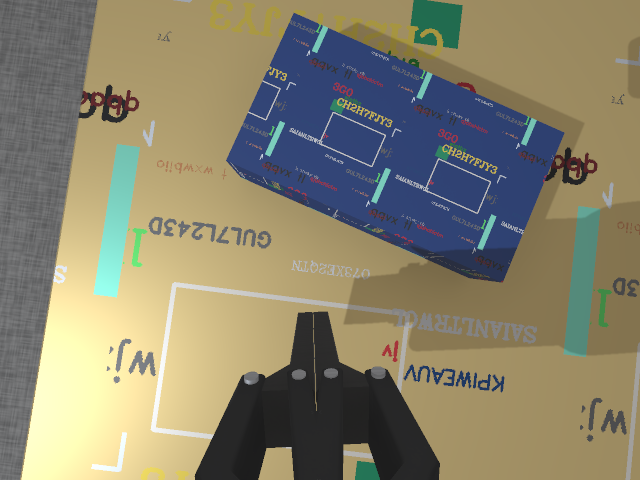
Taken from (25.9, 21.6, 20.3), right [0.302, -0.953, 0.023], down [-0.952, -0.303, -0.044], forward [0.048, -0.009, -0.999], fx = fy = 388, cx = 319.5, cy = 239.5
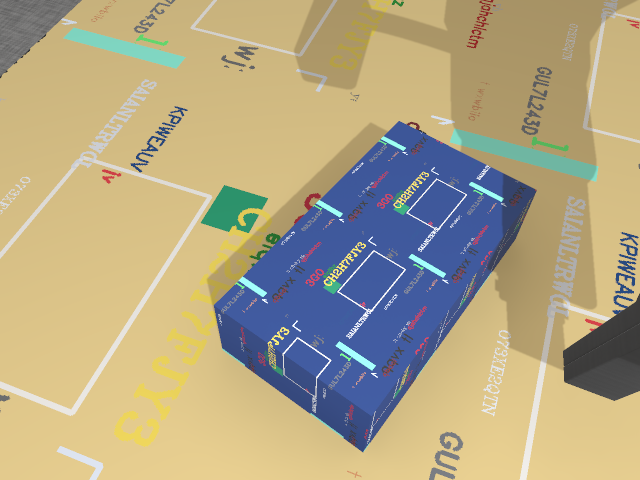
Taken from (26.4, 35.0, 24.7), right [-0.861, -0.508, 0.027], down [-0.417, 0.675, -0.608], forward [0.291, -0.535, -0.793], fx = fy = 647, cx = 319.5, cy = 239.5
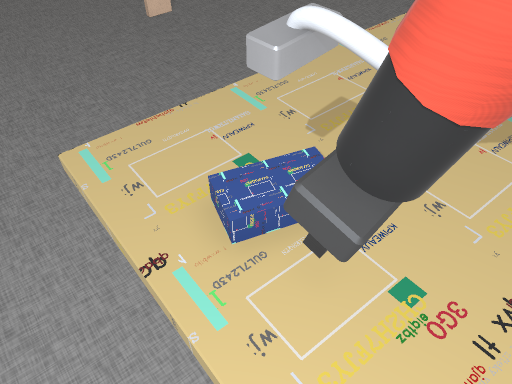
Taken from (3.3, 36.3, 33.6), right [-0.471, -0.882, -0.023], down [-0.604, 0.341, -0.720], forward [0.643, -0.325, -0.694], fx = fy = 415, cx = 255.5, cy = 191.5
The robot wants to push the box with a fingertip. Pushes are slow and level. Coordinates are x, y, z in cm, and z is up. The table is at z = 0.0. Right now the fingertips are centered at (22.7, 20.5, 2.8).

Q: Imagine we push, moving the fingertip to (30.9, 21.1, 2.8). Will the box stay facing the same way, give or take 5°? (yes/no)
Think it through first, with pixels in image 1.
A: The push goes from (313, 334) to (354, 156).
In image 1, it goes mostly up.
The center of mass is at (389, 156). Projected to the push's height, it's at (393, 151).
The push's line passes left of the center of mass.
Pushing up, left of the center of mass, turns it clockwise.
Answer: no
